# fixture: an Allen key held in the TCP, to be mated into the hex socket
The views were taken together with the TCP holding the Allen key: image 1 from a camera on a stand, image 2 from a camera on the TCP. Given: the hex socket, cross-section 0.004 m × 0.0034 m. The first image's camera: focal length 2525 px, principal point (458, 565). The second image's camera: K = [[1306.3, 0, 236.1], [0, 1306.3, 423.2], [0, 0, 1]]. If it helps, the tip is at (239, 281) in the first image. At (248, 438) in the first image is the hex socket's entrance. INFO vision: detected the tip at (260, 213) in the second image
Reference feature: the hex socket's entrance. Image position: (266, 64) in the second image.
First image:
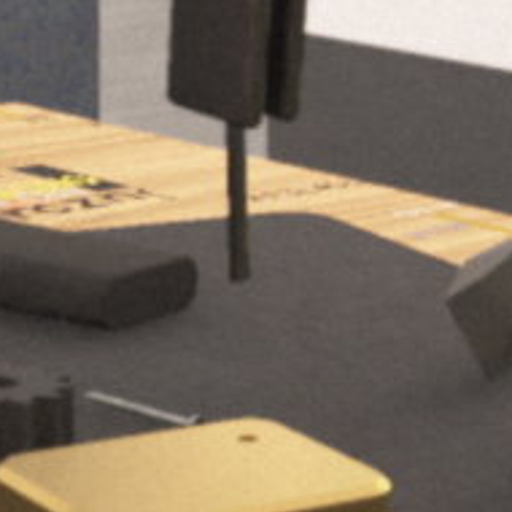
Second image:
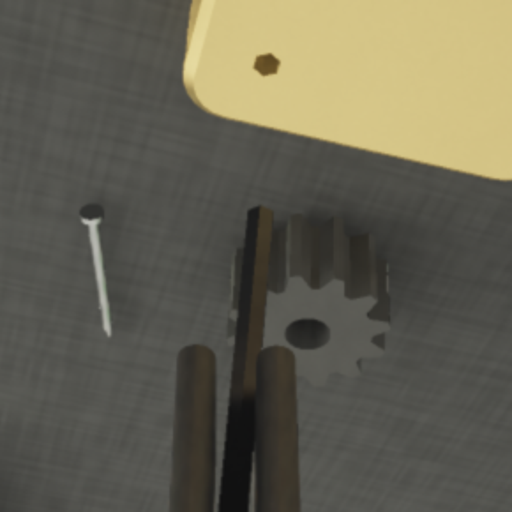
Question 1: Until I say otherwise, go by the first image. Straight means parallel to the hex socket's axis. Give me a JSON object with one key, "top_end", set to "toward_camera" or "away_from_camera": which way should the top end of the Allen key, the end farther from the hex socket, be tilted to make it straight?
{"top_end": "toward_camera"}
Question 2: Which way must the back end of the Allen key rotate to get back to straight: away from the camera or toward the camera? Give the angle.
Toward the camera, 5.5°
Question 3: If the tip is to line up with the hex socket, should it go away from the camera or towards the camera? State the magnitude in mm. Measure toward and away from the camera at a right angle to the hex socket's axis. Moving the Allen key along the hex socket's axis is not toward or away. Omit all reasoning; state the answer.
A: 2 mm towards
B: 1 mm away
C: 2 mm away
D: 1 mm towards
A
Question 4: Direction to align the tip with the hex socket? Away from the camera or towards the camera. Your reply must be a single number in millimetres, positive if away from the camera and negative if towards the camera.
-2
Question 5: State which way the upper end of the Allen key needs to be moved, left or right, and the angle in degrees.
Right, 2.6 degrees
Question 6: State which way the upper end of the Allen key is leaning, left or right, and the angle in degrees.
Left, 2.6 degrees
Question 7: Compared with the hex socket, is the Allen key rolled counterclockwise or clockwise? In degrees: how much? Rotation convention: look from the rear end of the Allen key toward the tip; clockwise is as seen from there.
Counterclockwise, 15.9°
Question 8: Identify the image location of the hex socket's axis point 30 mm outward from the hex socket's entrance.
(252, 261)
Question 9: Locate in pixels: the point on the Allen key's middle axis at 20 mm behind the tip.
(236, 157)
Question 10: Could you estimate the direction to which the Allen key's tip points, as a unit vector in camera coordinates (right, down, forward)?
[0.00, 0.97, 0.26]
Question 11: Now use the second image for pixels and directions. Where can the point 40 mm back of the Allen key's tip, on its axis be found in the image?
(234, 497)
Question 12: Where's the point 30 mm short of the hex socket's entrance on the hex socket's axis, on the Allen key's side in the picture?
(260, 218)
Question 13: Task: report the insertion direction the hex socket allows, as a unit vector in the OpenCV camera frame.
[0.04, -0.78, 0.62]
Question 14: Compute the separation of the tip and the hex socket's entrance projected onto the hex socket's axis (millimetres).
26 mm
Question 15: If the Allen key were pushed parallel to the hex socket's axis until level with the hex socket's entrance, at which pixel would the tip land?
(266, 81)
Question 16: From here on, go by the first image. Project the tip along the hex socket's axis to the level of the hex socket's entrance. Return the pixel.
(236, 435)
